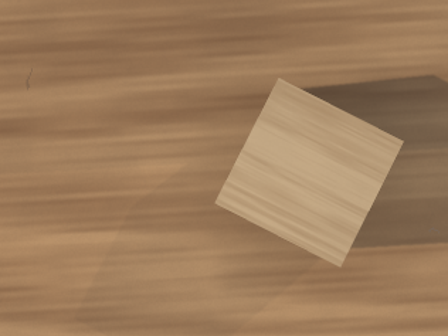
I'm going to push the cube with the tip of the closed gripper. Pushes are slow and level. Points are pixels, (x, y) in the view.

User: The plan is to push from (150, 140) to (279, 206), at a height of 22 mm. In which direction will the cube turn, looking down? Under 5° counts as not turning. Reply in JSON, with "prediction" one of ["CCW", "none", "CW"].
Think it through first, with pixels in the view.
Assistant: In the view, it goes mostly right.
The center of mass is at (307, 170).
The push's line passes below the center of mass.
Pushing right, below the center of mass, turns it counterclockwise.
Answer: {"prediction": "CCW"}
